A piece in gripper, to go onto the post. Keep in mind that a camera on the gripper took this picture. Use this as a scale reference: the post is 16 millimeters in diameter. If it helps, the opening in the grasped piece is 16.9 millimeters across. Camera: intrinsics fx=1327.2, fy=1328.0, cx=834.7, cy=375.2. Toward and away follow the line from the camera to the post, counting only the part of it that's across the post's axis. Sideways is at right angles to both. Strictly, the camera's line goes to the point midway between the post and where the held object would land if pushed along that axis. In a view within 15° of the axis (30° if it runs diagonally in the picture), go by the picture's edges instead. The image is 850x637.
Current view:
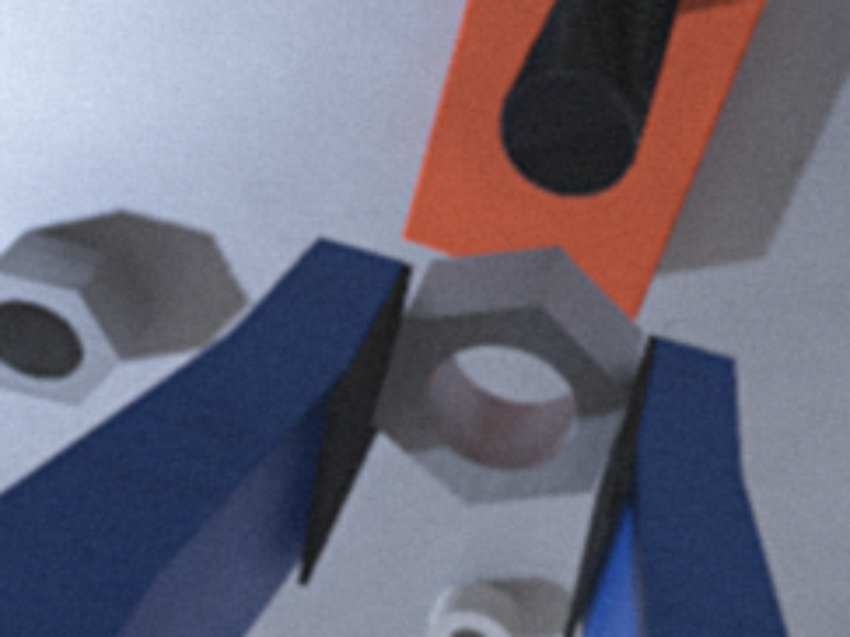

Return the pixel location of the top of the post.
(567, 138)
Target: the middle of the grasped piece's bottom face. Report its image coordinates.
(522, 344)
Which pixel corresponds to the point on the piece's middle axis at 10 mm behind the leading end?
(507, 392)
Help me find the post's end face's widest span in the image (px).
135 px
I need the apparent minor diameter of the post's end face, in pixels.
116 px
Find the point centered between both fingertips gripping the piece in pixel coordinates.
(511, 382)
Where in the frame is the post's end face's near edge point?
(587, 81)
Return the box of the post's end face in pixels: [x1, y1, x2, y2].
[501, 76, 632, 196]
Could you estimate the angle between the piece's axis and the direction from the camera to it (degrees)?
34°
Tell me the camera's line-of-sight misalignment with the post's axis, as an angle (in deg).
27°
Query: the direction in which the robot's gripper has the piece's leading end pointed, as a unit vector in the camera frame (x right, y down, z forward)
[-0.02, -0.56, 0.83]
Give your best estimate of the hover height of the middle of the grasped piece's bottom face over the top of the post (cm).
0.31 cm
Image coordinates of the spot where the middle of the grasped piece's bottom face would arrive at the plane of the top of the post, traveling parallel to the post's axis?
(527, 330)
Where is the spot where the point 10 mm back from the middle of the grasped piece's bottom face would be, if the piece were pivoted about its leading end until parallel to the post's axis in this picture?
(505, 393)
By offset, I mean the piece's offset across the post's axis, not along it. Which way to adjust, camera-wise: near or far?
Near.
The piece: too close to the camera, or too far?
Too far
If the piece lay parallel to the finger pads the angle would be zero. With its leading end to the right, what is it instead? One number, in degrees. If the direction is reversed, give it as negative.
-1
